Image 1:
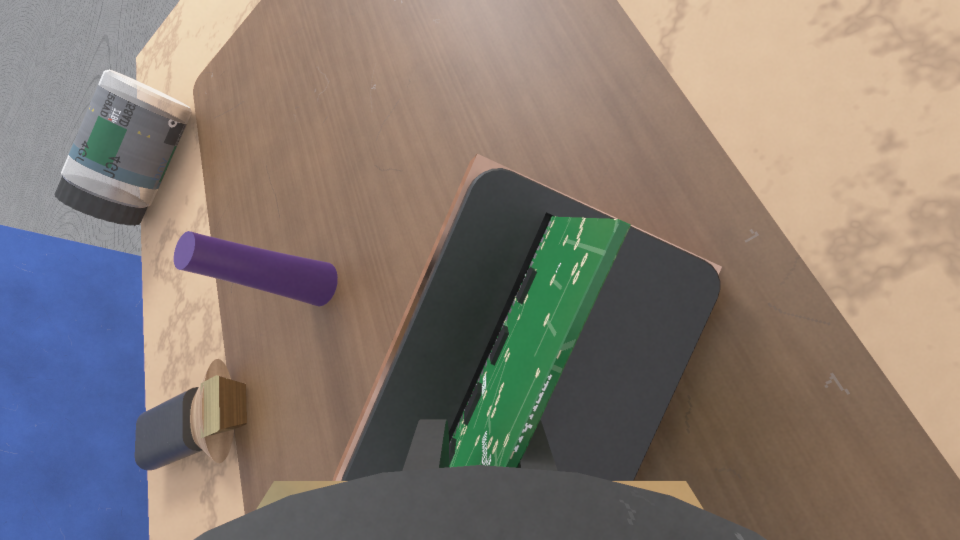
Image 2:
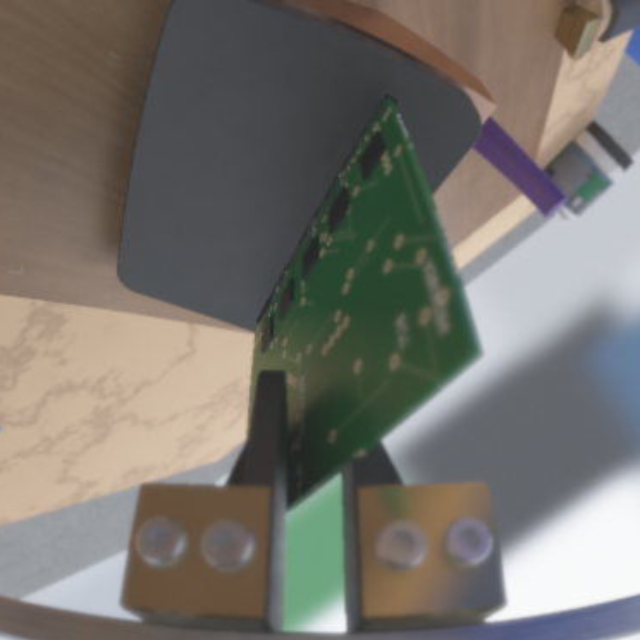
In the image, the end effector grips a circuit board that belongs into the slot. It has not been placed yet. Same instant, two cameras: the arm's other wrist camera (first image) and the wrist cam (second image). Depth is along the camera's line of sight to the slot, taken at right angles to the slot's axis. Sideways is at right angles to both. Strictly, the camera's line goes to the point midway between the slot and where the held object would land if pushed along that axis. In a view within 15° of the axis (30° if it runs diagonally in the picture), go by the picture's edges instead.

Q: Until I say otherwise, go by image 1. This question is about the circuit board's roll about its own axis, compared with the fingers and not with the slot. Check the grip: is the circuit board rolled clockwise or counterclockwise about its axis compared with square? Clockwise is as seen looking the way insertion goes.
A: Clockwise
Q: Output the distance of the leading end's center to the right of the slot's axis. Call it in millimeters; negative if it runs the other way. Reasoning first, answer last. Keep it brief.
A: Leading end at (485, 371), slot at (483, 367)
Gap along the axis ≈ 2.1 mm
Pushed straight in, it lands at (484, 368)
Its miss has a component of 0.6 px right
Scale that way ≈ 4.13 px/mm
Offset = 0.6 / 4.13 = 0.1 mm
So: 0.1
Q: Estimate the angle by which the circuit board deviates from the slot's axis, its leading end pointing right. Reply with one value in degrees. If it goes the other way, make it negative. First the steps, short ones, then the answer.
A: Leading end at (485, 371)
30 mm back along its center line: (485, 416)
If it were straight, that would be at (504, 415)
The difference has a component of 17.3 px left
At about 5.38 px/mm, that's 17.3 / 5.38 = 3.2 mm
Its back end leans asin(3.2 / 30) = 6° that way, so its leading end points right
So: 6
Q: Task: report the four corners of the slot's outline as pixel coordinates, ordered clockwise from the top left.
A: (544, 215), (555, 219), (423, 516), (413, 512)
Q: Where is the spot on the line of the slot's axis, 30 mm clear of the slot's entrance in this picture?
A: (501, 410)
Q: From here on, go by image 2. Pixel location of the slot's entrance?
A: (310, 231)
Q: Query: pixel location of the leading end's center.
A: (308, 235)
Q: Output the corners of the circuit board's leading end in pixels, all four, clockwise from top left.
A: (381, 103), (388, 106), (261, 328), (256, 327)
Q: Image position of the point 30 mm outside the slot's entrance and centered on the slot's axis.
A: (294, 318)
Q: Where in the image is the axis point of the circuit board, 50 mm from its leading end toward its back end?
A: (308, 411)
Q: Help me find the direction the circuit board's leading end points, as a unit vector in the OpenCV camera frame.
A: [-0.01, -0.86, 0.52]
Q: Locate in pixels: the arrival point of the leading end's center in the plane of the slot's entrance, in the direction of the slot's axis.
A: (309, 230)
